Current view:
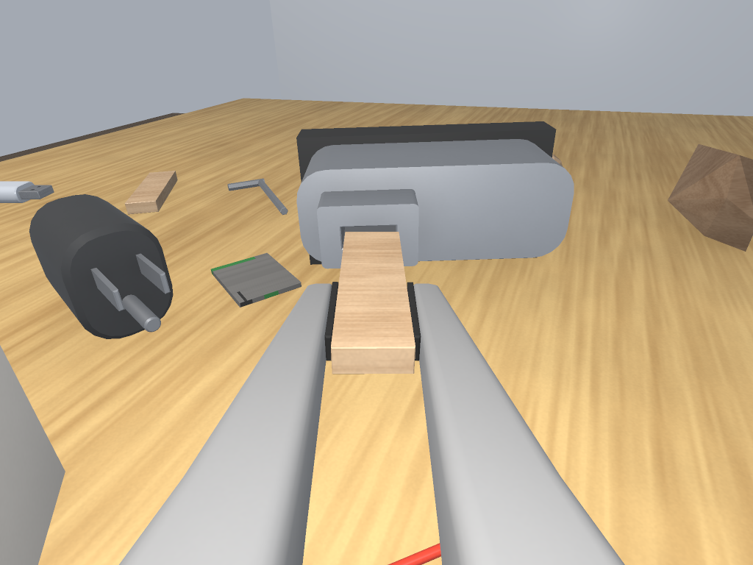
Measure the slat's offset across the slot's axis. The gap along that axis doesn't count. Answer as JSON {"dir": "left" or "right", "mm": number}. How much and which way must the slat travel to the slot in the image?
{"dir": "left", "mm": 1}
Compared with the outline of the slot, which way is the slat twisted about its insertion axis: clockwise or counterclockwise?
It's twisted clockwise.
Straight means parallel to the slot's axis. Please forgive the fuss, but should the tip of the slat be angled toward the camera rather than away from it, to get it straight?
Yes
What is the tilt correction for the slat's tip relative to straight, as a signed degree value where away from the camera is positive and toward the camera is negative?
-2°
